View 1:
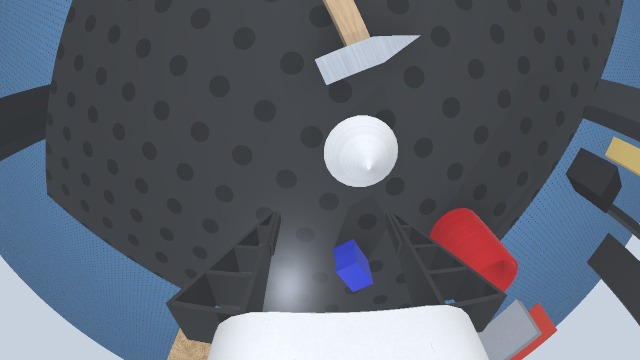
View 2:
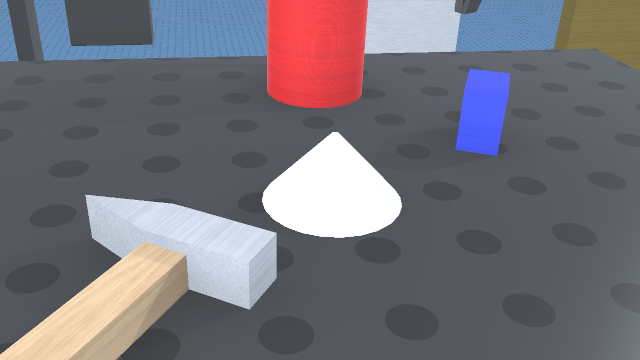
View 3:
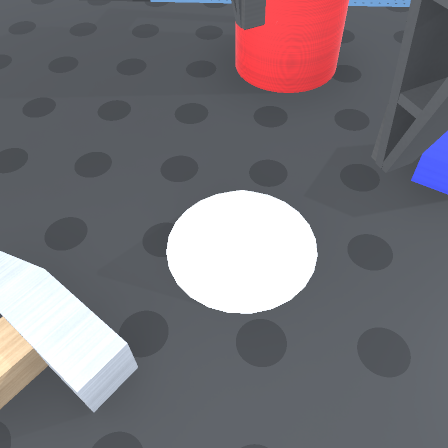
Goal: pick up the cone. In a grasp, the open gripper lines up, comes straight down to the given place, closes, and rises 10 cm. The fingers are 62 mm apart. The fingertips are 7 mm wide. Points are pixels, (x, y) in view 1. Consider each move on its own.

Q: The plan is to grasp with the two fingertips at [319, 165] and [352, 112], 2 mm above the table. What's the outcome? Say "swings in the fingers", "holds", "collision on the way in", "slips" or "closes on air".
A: slips

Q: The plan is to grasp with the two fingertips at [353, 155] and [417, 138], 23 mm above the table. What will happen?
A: A finger hits the cone on the way in.

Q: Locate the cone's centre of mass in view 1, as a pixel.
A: [363, 156]
